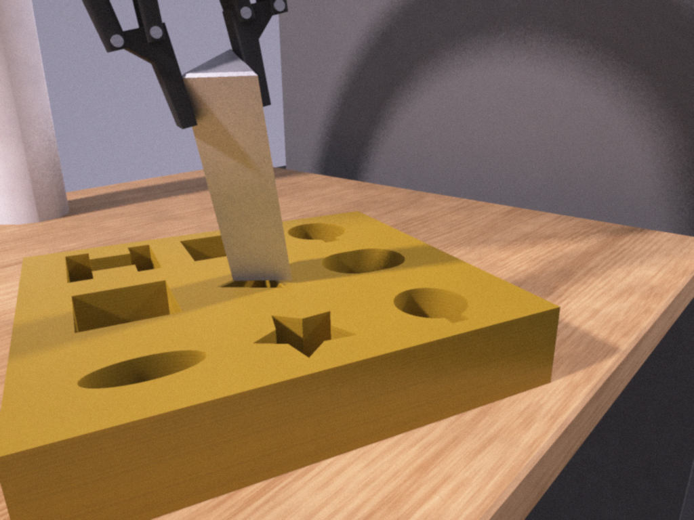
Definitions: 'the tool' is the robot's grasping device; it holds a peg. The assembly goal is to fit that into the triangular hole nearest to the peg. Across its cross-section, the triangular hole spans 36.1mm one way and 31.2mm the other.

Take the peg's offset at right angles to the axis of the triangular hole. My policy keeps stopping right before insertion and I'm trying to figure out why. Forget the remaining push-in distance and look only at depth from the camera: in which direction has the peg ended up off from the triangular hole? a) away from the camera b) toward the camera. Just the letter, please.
a
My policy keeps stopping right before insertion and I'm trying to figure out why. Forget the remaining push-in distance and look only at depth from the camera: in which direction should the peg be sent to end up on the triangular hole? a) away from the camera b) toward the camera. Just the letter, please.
b
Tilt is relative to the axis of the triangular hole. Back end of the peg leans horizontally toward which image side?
Left
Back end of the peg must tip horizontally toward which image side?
Right
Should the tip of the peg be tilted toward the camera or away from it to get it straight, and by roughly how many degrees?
Toward the camera, 21.8°
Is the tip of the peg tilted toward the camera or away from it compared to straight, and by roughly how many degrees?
Away from the camera, 21.8°
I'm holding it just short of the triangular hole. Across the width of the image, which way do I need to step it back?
To the left.
